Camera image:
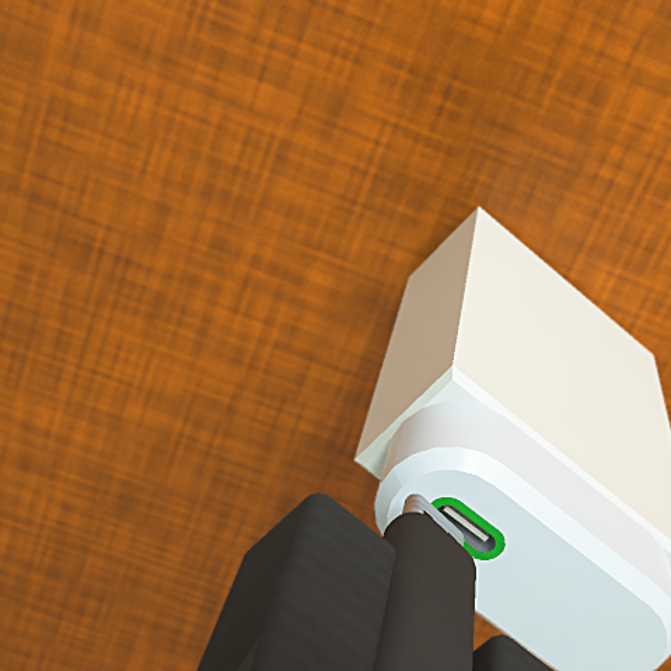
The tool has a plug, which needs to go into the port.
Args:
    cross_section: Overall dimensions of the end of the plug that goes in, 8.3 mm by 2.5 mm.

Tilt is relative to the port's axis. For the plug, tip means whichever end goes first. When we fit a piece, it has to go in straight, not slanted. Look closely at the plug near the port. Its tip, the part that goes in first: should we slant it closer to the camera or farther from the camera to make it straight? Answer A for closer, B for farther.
A
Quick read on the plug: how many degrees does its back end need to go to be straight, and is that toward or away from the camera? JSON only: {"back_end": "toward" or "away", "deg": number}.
{"back_end": "away", "deg": 15}
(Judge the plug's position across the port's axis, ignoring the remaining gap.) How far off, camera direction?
5.1 mm too close to the camera.
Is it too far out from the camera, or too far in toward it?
Too far in toward the camera, 5.1 mm.
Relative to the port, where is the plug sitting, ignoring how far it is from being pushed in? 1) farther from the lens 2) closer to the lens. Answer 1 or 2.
2
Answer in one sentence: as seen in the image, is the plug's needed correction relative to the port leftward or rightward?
Its needed correction is rightward.
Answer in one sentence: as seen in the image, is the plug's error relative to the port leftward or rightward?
Its error is leftward.
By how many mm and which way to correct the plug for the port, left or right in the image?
3.7 mm right
